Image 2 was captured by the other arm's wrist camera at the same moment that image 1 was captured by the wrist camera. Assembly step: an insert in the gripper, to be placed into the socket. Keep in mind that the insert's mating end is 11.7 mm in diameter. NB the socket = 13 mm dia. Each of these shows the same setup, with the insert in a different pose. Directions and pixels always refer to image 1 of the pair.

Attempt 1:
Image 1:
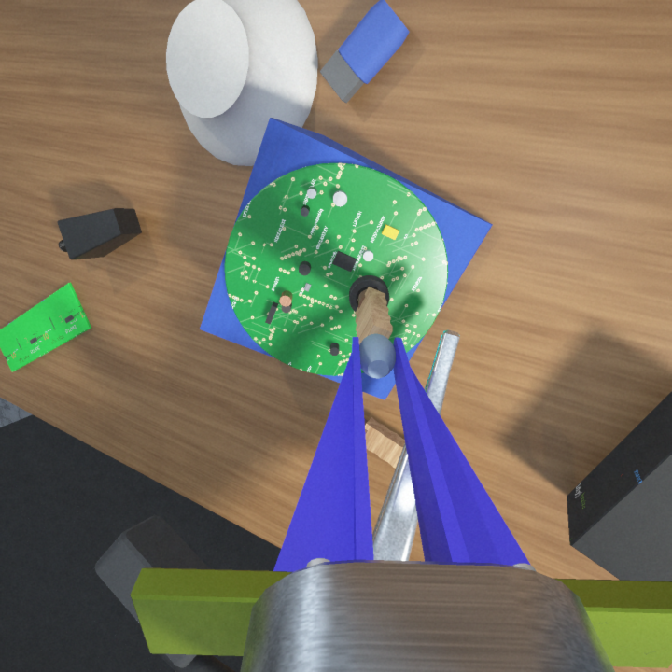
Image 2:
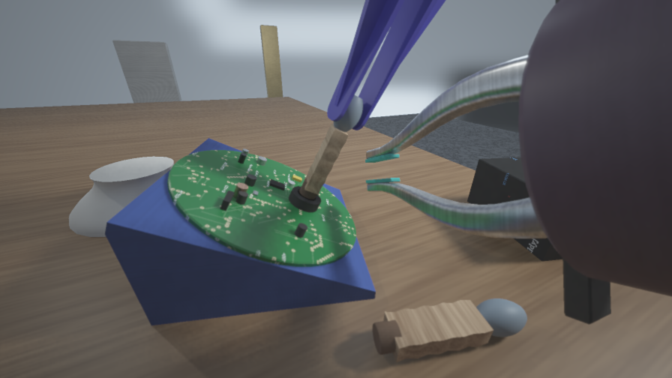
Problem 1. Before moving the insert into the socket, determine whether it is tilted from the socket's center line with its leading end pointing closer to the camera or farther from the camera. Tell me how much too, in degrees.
0°
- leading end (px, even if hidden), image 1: (369, 299)
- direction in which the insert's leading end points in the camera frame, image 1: [0.02, -0.46, 0.89]
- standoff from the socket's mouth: 0.1 mm

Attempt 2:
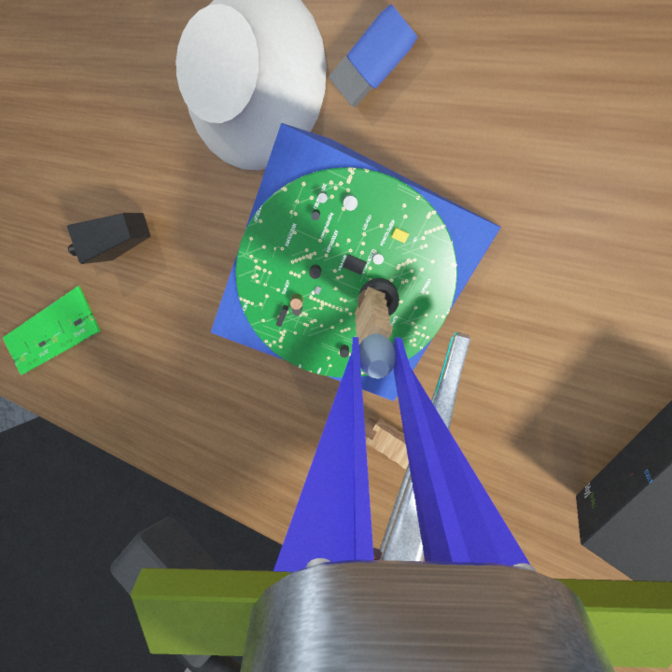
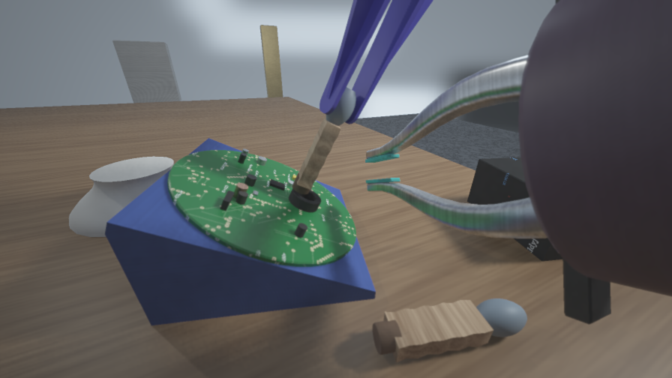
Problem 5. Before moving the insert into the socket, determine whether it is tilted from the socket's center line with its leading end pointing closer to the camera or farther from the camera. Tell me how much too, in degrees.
0°
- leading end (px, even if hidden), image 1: (369, 299)
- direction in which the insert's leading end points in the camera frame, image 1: [0.02, -0.46, 0.89]
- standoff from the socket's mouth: 1.7 mm
